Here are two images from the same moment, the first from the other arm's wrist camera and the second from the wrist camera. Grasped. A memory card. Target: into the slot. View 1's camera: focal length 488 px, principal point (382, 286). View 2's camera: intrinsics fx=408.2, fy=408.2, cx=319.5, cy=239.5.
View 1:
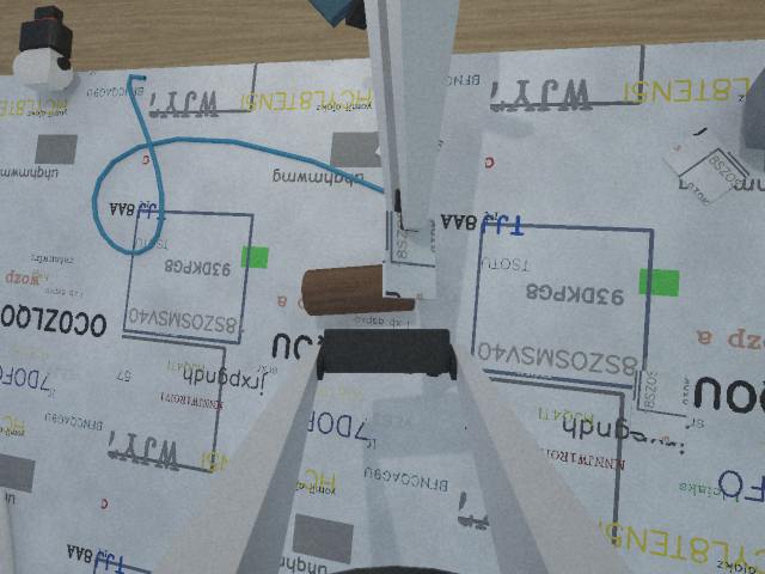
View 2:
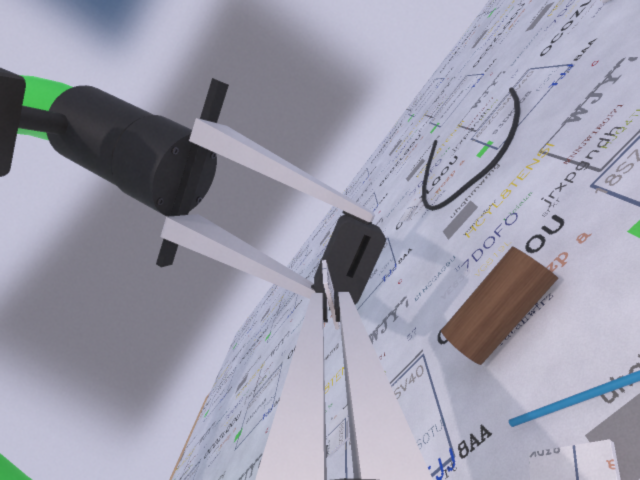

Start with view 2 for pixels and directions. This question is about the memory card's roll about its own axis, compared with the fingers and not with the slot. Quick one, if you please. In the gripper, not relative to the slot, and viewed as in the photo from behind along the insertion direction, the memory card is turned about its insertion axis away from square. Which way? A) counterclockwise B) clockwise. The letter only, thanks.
A
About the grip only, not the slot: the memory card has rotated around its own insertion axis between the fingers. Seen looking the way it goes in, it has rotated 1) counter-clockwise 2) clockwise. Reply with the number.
1
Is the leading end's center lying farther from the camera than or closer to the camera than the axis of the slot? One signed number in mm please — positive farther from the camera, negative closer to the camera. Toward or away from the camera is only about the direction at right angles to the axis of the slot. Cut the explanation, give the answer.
6.3
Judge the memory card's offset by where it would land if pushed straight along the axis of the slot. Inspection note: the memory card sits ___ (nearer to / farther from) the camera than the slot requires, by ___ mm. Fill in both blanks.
Farther from, 6.3 mm
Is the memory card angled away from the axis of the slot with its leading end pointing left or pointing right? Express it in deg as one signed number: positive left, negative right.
0.0
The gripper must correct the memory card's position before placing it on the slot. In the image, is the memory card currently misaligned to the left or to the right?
To the left
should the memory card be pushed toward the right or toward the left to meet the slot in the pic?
toward the right
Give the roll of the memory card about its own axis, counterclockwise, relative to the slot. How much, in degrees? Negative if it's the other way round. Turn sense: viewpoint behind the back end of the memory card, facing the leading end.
35.5
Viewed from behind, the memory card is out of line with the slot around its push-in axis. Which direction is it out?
Counterclockwise
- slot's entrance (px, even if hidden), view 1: (370, 329)
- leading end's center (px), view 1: (409, 298)
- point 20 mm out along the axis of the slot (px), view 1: (370, 279)
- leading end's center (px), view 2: (329, 280)
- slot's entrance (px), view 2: (358, 256)
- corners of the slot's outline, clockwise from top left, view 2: (364, 234), (371, 237), (352, 278), (346, 275)
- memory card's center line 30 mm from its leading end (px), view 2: (331, 304)
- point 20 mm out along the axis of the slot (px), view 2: (362, 269)
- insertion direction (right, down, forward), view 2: [-0.01, -0.28, 0.96]
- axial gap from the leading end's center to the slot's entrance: 11.3 mm
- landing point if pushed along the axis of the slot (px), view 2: (328, 273)
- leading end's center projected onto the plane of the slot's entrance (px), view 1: (410, 328)
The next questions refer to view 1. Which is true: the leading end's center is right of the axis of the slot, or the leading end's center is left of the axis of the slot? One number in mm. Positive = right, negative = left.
15.2
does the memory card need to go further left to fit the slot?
yes
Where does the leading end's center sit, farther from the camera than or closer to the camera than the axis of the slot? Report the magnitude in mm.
closer, 11.5 mm
